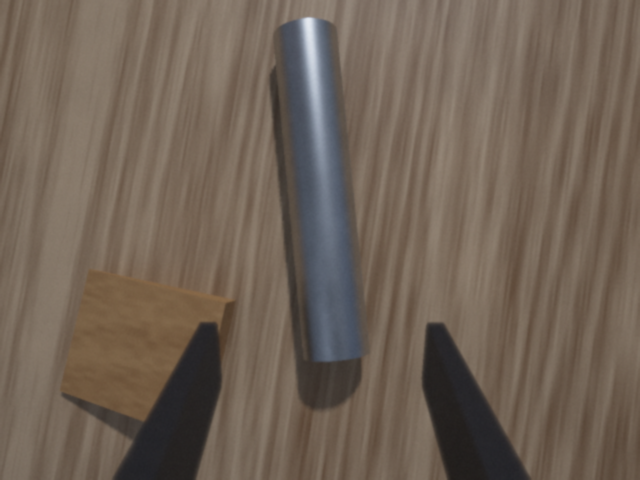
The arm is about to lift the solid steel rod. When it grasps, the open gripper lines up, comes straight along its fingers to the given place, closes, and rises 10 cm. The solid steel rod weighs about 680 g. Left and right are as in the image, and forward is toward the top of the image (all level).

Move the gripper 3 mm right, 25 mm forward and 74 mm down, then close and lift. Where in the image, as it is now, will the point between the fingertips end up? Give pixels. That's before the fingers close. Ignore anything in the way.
(330, 256)

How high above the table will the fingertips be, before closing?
41 mm

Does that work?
No.

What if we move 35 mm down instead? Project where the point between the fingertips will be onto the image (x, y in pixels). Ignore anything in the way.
(321, 335)

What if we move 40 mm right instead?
(496, 352)

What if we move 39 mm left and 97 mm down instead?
(227, 318)

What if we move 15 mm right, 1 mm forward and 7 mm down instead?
(383, 345)
